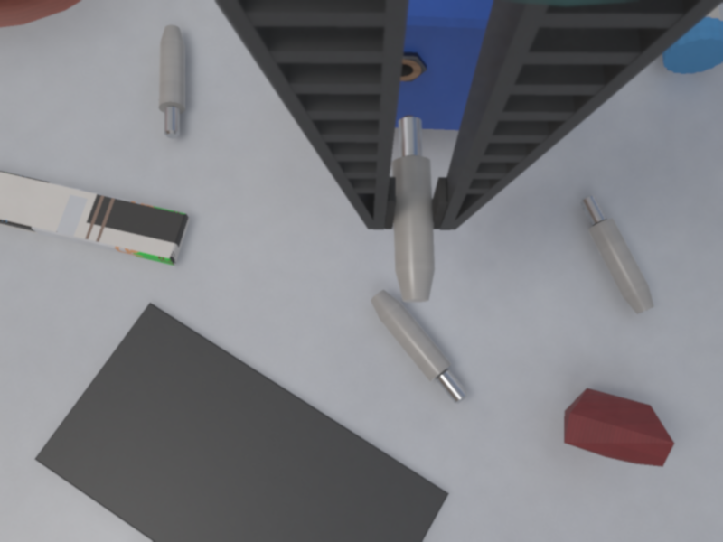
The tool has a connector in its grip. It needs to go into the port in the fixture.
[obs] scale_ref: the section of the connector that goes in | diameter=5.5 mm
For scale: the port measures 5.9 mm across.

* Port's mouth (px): (402, 70)
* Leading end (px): (409, 118)
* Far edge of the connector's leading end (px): (409, 121)
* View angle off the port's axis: 57.1 deg
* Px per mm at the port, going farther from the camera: 2.2
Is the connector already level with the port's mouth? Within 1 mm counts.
No
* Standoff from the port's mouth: 0.0173 m
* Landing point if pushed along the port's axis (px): (410, 55)
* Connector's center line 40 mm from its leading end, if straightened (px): (407, 279)
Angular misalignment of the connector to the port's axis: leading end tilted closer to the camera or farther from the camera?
Closer
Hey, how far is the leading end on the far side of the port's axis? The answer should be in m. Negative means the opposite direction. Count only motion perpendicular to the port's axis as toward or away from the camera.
-0.0065
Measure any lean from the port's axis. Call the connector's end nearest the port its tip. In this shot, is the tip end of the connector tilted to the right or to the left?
It's tilted to the left.
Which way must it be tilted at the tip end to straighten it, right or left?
right
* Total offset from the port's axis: 0.0068 m
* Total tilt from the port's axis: 7.4 deg
